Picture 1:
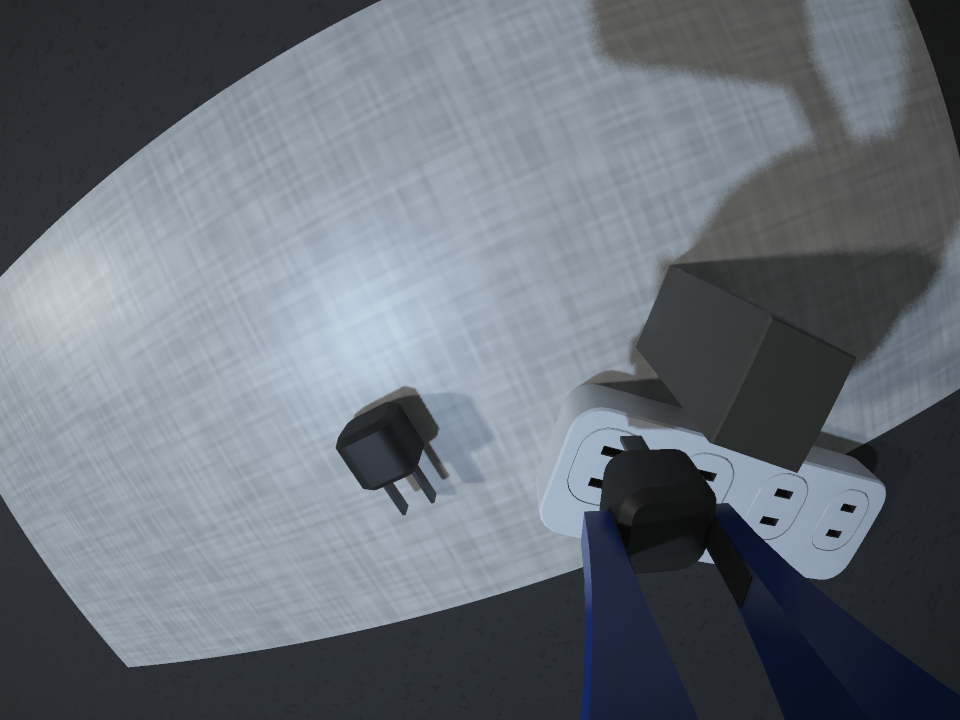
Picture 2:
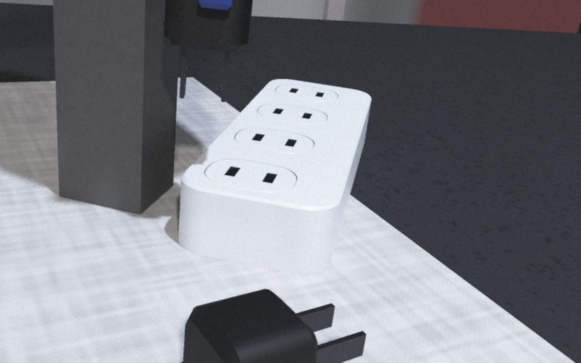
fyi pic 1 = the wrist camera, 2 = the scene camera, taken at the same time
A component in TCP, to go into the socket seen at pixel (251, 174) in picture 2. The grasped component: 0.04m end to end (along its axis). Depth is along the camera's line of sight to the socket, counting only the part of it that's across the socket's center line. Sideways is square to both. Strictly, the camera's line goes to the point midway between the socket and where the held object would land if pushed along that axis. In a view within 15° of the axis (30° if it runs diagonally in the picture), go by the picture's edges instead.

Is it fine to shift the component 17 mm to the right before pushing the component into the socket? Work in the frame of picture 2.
No. Tilt the component's rear end 3 degrees nearer to the camera, pivoting on its tip. Turn it 15 degrees clockwise, as seen from its rear end. Then make that move, and guide it straight in.
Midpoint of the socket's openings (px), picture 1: (606, 468)
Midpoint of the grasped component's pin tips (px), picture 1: (627, 457)
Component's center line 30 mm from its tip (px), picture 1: (656, 514)
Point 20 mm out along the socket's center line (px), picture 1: (617, 499)
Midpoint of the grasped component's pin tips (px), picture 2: (202, 98)
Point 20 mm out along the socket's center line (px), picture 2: (256, 116)
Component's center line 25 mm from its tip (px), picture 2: (208, 16)
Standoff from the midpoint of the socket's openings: 25 mm
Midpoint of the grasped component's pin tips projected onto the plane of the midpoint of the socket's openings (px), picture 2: (198, 170)
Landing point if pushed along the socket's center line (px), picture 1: (613, 422)
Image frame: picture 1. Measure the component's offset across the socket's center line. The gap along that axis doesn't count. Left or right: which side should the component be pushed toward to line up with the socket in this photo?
left
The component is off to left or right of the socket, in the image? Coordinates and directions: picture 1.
Right
